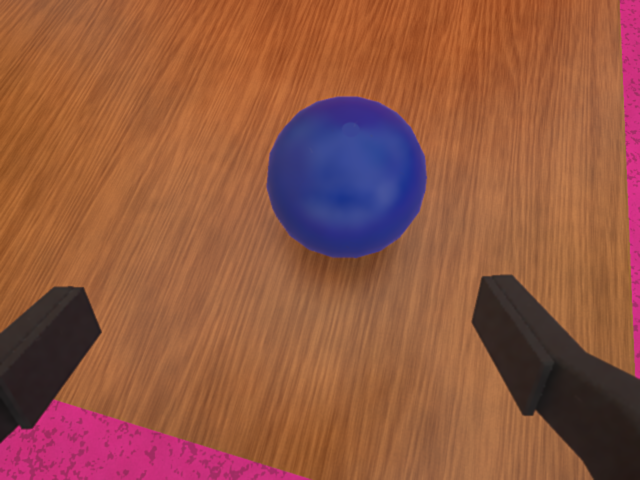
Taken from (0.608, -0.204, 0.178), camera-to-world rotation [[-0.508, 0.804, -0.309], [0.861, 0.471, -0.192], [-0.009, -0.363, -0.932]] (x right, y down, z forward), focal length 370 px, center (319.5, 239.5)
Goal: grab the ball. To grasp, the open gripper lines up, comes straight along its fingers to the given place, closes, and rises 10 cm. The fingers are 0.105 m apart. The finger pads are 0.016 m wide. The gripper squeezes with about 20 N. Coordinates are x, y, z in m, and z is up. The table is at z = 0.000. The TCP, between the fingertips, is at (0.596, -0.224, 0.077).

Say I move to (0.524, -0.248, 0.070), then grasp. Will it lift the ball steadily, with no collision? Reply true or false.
false
